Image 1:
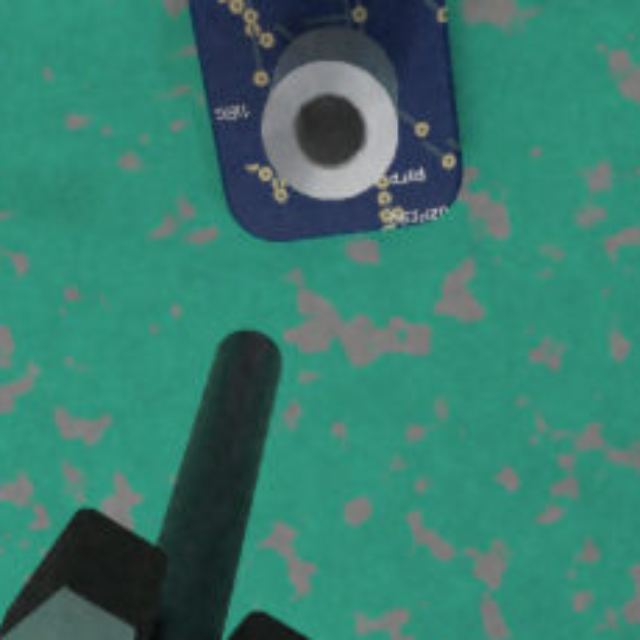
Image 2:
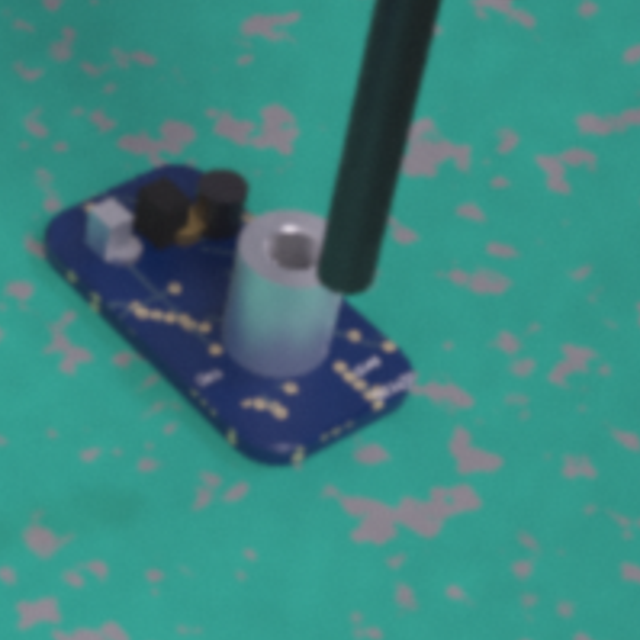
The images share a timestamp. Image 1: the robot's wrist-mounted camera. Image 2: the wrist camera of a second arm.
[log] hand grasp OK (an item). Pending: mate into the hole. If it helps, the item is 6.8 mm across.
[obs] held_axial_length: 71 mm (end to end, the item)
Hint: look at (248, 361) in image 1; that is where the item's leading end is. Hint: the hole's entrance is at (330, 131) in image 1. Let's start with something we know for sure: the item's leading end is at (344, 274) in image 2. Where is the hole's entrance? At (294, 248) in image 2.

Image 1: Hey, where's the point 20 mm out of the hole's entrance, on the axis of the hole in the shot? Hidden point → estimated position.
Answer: (322, 189)
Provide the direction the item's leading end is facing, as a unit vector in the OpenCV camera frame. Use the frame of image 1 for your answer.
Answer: [0.03, -0.56, 0.83]
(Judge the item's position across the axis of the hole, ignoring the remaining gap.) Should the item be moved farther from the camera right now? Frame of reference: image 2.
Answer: Yes
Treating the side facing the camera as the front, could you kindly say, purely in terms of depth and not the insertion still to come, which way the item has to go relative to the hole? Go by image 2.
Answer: Toward the back
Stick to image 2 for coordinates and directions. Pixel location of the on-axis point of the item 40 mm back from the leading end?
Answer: (405, 14)
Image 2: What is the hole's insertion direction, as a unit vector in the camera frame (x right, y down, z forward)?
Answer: [0.00, 0.65, 0.76]
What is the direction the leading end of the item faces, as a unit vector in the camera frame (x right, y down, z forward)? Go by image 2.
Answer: [0.02, 0.63, 0.78]
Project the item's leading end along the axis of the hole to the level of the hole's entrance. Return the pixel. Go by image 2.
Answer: (322, 365)
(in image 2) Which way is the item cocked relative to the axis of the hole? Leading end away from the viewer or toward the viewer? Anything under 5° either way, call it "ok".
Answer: ok
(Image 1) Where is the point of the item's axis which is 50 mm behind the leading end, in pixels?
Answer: (175, 636)
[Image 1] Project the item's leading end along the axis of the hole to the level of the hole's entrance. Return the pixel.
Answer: (259, 305)
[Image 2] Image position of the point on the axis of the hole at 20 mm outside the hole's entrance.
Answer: (321, 129)
